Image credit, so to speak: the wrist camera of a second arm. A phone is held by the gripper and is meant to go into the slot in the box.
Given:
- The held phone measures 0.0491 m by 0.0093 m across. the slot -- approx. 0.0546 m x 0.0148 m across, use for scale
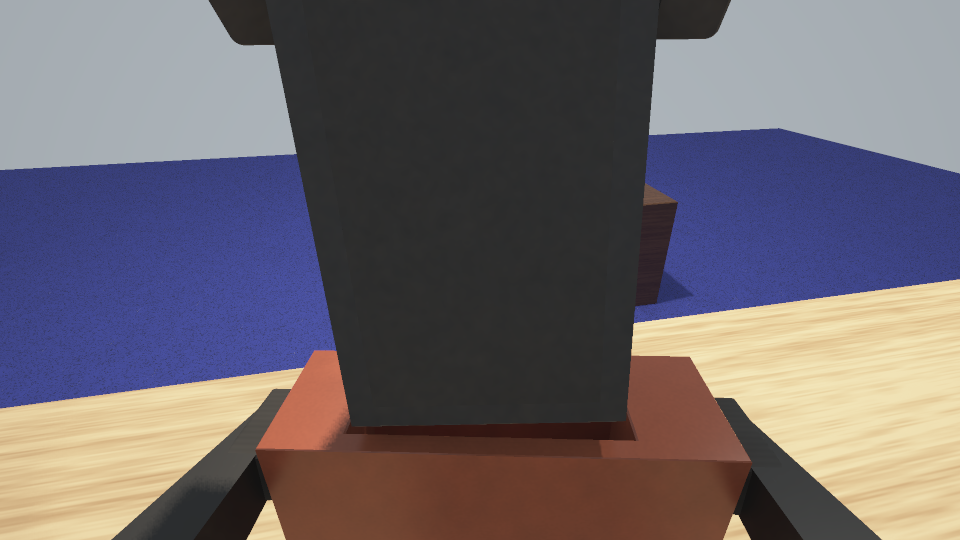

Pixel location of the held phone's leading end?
(487, 410)
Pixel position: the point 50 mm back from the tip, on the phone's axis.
(470, 136)
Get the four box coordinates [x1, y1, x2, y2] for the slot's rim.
[345, 379, 636, 439]
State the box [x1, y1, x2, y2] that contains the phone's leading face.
[358, 394, 619, 426]
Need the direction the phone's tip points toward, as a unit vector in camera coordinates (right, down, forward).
[0.06, 0.93, 0.37]
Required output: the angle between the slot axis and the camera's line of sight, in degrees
46°
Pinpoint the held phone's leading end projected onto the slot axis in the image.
(489, 392)
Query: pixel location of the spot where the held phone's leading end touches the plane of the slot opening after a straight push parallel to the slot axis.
(487, 424)
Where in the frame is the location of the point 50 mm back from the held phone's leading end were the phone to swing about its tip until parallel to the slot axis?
(485, 140)
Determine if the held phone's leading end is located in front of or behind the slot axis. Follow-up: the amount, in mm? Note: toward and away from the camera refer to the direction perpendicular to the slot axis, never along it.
In front, 4.7 mm
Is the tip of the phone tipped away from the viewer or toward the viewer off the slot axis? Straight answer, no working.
Toward
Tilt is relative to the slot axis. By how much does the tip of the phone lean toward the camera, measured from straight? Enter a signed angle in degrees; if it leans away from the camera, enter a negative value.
6°
